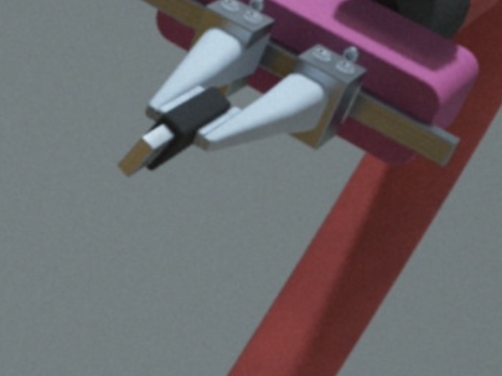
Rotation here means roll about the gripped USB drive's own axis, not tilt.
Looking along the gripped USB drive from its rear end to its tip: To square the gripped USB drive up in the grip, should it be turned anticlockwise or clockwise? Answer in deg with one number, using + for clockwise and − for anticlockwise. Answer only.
19
